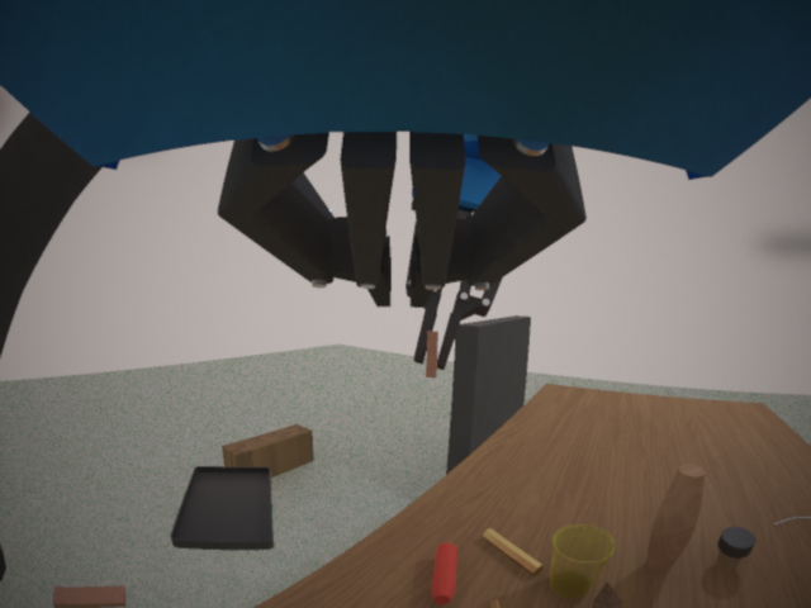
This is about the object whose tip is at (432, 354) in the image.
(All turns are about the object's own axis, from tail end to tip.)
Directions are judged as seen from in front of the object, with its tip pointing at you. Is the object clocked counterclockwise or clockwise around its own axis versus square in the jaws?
counterclockwise
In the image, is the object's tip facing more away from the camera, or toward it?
toward
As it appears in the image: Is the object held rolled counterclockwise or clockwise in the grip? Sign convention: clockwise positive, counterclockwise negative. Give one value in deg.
-13
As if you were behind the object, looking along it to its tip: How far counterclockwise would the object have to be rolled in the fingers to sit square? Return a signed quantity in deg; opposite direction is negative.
13
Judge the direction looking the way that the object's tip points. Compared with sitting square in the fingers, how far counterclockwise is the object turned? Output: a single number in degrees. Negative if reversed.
-13
